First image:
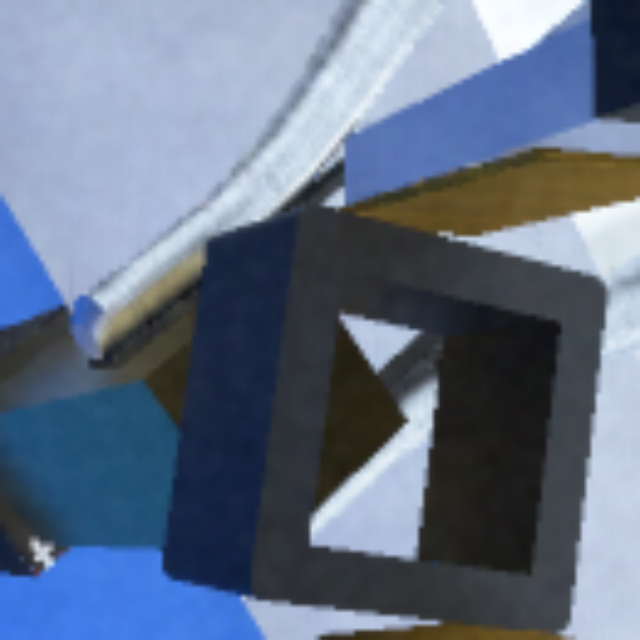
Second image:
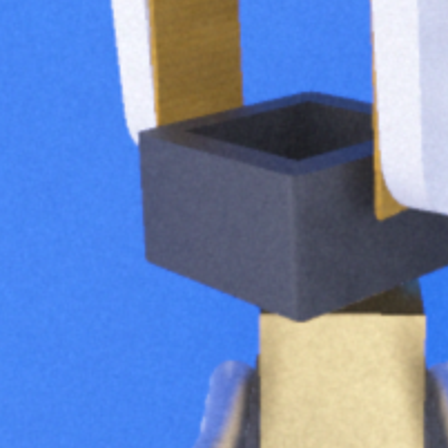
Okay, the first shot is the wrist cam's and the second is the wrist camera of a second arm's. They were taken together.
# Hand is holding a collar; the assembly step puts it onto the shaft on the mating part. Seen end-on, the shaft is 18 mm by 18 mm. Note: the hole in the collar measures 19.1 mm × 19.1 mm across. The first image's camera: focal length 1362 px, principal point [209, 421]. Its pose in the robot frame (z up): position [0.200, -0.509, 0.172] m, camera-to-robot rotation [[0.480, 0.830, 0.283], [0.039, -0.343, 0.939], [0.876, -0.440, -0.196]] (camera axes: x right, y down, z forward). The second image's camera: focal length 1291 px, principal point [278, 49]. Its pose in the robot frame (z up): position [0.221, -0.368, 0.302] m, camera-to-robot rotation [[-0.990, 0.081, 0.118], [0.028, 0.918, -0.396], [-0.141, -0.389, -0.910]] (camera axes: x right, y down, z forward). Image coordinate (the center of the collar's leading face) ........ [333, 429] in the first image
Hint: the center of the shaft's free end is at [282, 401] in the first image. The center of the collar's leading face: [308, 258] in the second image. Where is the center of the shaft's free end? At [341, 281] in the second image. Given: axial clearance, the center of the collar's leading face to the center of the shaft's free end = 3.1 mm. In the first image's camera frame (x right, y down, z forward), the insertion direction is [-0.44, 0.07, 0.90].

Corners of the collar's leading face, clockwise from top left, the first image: [206, 230], [488, 298], [449, 613], [157, 578]
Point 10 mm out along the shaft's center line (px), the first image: [346, 391]
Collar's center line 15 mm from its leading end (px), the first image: [439, 428]
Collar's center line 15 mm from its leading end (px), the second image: [303, 130]
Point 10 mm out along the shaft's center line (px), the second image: [341, 198]
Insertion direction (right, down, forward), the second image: [0.01, 0.97, 0.23]
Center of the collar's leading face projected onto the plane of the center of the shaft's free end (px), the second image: [308, 283]
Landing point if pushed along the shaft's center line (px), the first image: [313, 432]
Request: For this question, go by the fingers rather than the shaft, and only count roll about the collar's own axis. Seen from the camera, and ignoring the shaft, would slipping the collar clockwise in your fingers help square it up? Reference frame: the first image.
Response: No
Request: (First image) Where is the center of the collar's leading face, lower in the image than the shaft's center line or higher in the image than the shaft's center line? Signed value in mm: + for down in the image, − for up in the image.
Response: 2.8
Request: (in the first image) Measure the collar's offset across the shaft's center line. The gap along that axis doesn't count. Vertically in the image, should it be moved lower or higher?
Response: Higher
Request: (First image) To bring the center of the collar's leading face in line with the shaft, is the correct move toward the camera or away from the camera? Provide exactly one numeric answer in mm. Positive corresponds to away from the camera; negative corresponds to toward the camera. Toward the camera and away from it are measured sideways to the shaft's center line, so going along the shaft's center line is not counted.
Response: -2.6
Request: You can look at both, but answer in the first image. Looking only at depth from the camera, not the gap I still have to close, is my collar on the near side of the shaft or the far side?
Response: It's on the far side.
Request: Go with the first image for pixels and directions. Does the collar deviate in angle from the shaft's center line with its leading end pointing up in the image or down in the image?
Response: Up
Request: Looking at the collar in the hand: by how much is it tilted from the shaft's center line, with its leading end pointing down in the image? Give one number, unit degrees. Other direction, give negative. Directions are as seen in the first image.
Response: -2.9
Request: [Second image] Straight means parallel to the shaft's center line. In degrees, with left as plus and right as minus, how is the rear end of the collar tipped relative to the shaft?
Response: +1.8°
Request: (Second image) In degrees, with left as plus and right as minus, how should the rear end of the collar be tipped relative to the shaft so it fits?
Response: -1.8°
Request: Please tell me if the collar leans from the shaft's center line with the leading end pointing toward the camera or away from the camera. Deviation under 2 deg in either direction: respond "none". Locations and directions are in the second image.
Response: Toward
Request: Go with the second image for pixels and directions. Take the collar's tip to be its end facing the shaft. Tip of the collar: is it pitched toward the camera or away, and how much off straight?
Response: Toward, 2.6°
